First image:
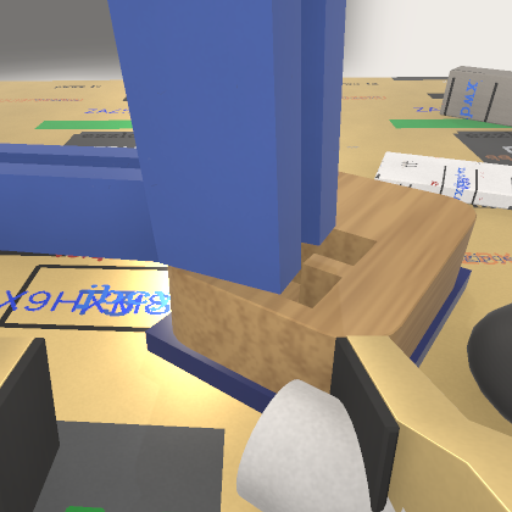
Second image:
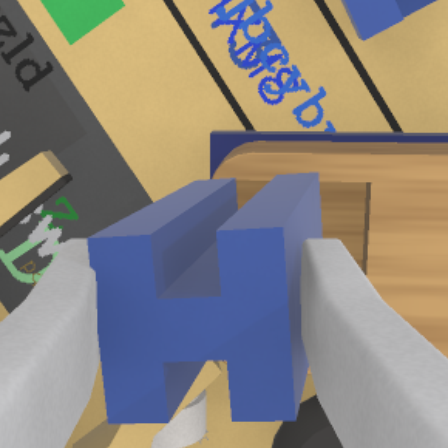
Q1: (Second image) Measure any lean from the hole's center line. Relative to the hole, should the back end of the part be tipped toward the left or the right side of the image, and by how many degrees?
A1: Toward the right side, 3 degrees

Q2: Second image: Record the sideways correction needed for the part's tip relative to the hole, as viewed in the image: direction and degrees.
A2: Left, 3°

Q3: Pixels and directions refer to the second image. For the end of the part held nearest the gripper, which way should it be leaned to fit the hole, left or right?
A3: right

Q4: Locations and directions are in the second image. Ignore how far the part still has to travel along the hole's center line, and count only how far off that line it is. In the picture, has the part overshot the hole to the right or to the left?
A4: It has overshot to the left.

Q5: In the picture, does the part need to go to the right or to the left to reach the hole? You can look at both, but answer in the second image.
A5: It needs to go to the right.

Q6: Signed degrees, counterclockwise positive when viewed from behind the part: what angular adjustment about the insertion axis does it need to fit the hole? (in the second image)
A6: -5

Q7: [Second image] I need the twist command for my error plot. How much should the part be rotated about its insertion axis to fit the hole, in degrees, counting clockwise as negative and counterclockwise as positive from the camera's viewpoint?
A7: -5°

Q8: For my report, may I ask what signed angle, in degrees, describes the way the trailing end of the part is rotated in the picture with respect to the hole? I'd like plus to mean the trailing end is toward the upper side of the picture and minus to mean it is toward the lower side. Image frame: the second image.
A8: +4°

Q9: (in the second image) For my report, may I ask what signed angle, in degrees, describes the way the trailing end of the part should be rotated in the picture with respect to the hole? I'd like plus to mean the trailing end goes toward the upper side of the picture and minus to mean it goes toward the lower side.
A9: -4°

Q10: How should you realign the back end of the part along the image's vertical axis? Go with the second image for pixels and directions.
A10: Tilt it down

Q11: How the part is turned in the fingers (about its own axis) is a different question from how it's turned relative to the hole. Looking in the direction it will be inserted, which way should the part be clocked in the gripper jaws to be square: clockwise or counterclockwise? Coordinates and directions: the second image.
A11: Clockwise

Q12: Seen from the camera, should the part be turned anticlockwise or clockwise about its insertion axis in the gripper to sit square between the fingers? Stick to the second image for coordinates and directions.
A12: Clockwise

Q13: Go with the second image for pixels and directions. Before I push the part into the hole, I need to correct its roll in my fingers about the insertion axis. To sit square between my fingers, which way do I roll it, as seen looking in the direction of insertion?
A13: Clockwise

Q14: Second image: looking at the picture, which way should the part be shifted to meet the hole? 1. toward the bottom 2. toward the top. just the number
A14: 1
